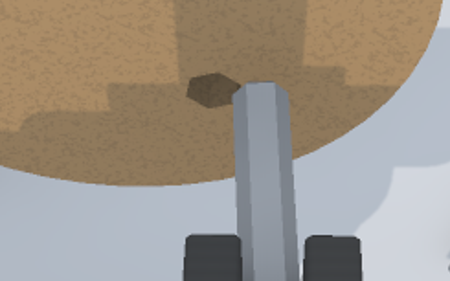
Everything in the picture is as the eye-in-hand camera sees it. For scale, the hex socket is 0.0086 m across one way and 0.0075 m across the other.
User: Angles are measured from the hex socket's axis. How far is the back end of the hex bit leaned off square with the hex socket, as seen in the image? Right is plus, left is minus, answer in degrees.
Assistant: 4°
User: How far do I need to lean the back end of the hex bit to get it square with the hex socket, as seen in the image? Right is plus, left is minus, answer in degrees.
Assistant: -4°
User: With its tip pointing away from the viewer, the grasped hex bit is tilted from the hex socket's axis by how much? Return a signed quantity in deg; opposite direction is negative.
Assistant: -12
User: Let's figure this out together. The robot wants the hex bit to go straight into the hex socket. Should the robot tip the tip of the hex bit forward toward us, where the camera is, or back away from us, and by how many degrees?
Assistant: Back away from us, 12 degrees.
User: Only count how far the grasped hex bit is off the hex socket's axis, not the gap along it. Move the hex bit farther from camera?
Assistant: Yes
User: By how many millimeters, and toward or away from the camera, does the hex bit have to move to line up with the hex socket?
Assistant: 5.2 mm away from the camera.
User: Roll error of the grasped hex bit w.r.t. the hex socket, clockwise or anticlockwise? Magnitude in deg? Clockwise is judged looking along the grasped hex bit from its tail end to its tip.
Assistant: Clockwise, 18°
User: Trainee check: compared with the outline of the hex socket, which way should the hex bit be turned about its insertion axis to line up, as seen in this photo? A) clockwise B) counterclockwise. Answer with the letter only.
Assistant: B
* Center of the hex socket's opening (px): [213, 90]
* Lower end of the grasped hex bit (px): [260, 90]
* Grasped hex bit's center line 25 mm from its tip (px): [268, 267]
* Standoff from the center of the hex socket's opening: 3.8 mm
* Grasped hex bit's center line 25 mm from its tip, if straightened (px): [256, 250]
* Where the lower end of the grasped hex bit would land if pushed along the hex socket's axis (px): [260, 69]
